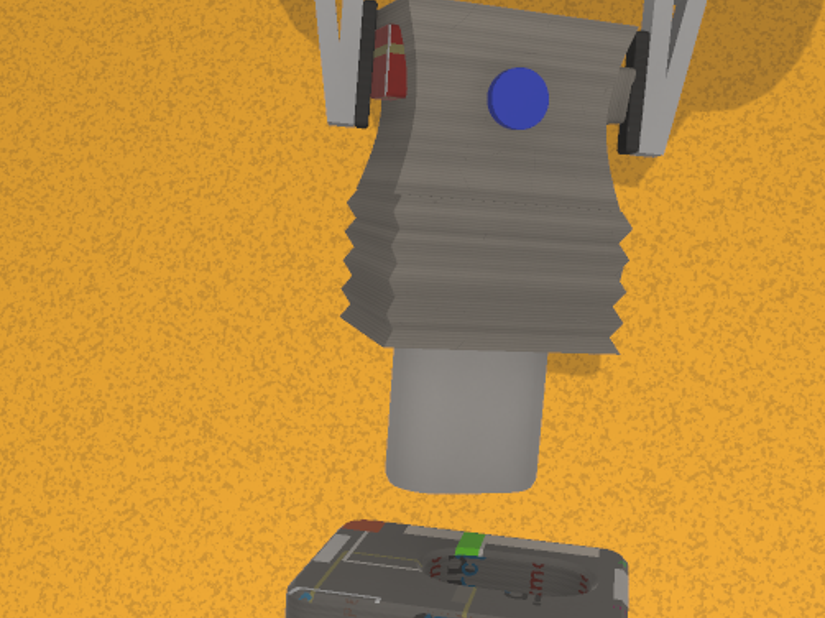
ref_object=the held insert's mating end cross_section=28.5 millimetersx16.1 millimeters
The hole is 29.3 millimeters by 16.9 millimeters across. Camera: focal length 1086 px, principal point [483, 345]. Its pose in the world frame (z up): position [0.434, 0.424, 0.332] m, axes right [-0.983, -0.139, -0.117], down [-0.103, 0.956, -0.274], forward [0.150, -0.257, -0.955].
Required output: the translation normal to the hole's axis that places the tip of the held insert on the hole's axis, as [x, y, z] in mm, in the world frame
[-11.6, 5.9, 13.6]

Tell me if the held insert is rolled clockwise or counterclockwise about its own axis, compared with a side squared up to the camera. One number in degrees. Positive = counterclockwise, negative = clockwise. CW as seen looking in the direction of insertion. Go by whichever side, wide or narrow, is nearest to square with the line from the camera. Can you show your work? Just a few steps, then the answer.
Across its tip, its midline runs from [390, 482] to [528, 480]
Square to the camera, that would run from [388, 475] to [533, 487]
So it's rolled about 19° counterclockwise
Final answer: +19

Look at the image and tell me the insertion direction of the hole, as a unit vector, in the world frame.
[0.00, 0.92, -0.40]

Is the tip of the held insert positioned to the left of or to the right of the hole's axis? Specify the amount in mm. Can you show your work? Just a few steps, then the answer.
Tip at [461, 481], hole at [507, 570]
Gap along the axis ≈ 10.4 mm
Pushed straight in, it lands at [456, 535]
Its miss has a component of 53.3 px left
Scale that way ≈ 5.61 px/mm
Offset = 53.3 / 5.61 = 9.5 mm
Final answer: Left, 9.5 mm

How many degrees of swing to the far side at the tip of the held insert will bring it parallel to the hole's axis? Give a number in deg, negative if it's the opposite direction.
0

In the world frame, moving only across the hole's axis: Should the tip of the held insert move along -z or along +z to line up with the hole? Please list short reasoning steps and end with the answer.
Move right ≈ 9.5 mm, along [-0.99, -0.05, -0.13]
Move to the far side ≈ -16.2 mm, along [0.14, -0.39, -0.91]
z: 9.5 × -0.13 + -16.2 × -0.91 = 13.5 mm
Final answer: +z

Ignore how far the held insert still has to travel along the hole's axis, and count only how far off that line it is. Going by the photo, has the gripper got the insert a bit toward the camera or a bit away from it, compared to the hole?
A bit away from the camera, 16.2 mm.

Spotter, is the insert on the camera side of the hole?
No

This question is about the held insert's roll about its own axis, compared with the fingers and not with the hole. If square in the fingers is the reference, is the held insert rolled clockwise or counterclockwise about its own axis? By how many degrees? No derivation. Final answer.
Counterclockwise, 13 deg

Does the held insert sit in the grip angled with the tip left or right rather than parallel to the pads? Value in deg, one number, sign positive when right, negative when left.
+1

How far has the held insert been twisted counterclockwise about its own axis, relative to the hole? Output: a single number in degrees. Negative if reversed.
+27

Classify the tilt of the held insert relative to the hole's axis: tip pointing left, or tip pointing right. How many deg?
0 deg
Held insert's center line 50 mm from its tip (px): [483, 209]
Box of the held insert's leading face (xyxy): [388, 470, 531, 493]
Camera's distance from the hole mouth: 18.9 cm
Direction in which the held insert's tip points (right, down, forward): [-0.08, 0.99, 0.14]
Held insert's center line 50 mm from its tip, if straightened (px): [483, 209]
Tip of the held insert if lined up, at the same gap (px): [512, 511]
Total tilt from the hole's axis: 0 deg
